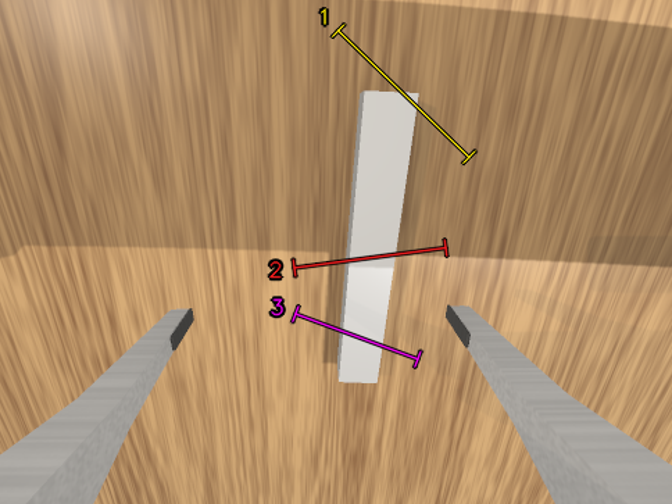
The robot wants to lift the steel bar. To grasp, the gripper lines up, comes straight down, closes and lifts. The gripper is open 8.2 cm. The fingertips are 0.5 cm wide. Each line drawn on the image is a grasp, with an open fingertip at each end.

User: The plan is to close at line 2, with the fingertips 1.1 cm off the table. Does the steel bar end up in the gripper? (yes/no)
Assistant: yes
